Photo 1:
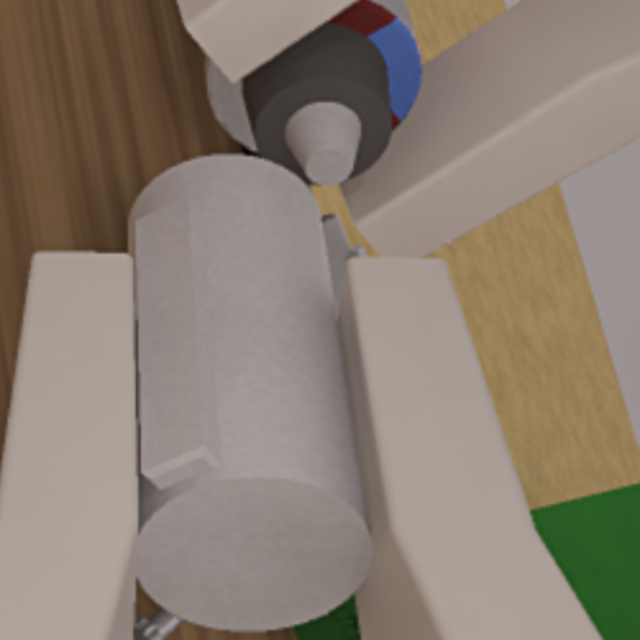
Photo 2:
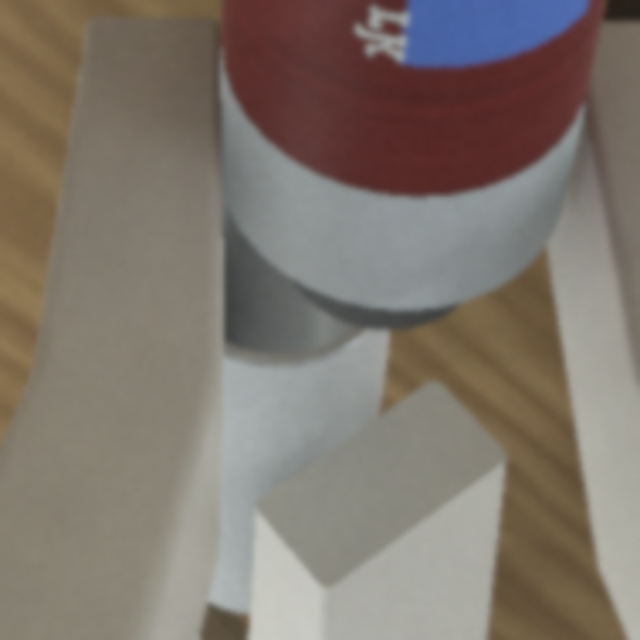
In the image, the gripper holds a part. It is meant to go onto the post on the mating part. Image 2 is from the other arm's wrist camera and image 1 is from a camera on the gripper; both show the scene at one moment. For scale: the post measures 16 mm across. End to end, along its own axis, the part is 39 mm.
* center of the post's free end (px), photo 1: [328, 167]
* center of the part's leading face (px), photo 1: [224, 227]
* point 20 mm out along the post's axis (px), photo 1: [351, 304]
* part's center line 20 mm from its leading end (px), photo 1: [237, 377]
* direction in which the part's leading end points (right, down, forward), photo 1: [0.01, -0.58, 0.81]
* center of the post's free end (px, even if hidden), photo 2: [376, 289]
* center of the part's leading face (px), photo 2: [274, 259]
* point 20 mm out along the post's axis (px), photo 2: [359, 435]
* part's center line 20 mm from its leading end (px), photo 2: [266, 397]
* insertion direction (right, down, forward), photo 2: [0.00, -0.72, -0.70]
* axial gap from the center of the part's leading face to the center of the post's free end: 9.5 mm
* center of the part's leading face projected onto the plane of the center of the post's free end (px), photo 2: [279, 185]
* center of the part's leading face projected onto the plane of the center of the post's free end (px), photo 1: [218, 166]

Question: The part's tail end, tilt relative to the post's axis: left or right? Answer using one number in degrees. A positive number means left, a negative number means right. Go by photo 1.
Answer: 0

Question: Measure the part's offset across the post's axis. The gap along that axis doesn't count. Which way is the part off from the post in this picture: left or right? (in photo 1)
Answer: left

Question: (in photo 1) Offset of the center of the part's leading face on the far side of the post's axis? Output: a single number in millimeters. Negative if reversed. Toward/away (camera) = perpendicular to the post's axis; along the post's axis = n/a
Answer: -1.9

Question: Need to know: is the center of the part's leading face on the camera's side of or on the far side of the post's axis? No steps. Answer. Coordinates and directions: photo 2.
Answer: far side
